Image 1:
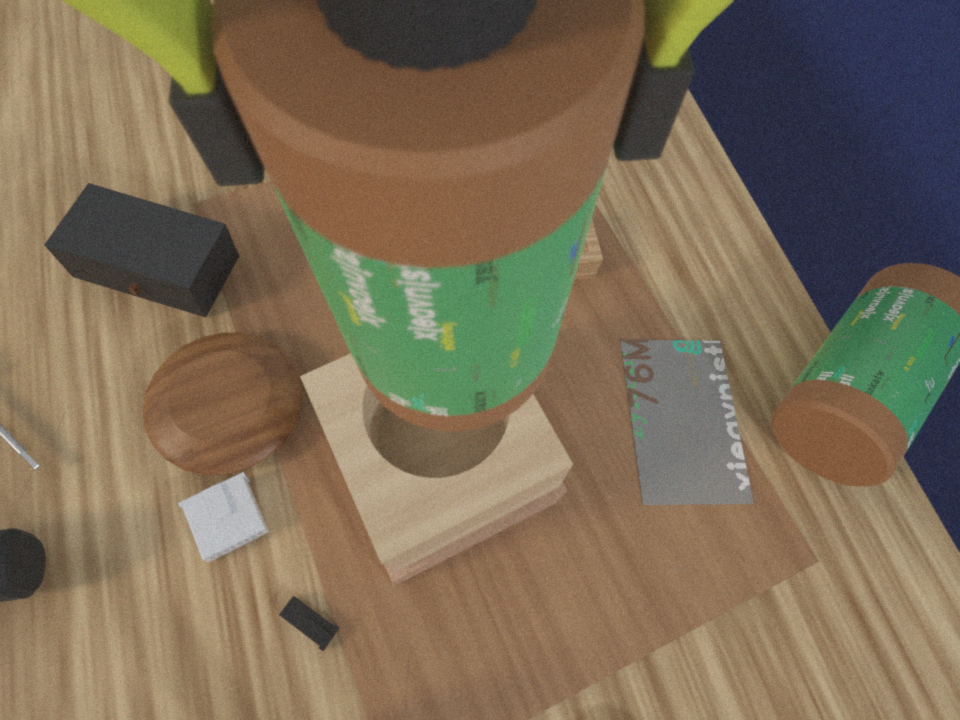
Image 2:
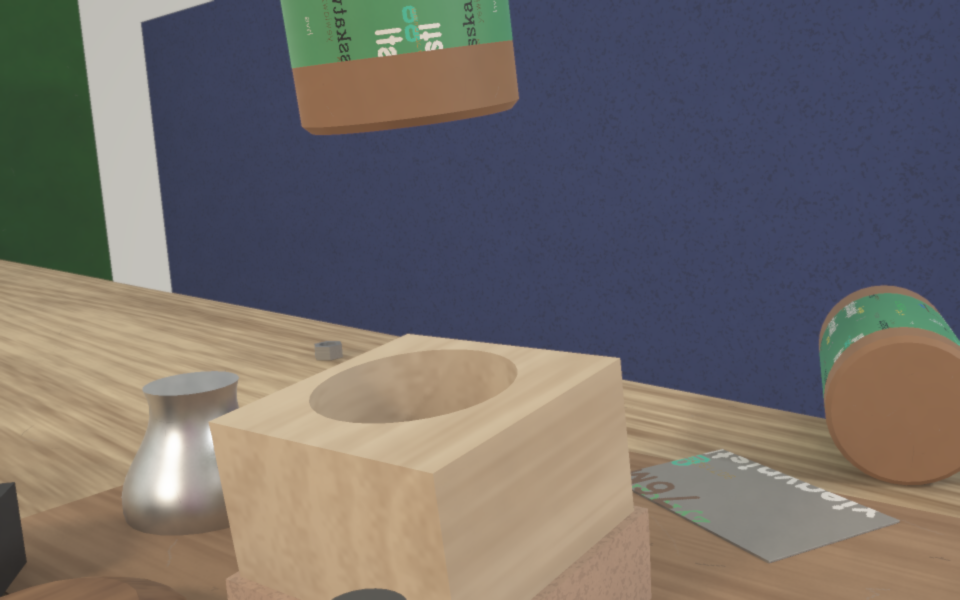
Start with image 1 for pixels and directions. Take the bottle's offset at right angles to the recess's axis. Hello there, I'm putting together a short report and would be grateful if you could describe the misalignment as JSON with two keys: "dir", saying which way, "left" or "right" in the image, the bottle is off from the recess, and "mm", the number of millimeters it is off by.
{"dir": "right", "mm": 8.1}
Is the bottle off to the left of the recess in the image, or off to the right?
It's off to the right.
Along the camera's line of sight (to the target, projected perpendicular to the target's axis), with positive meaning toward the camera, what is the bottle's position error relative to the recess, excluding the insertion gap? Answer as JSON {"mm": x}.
{"mm": 4.2}
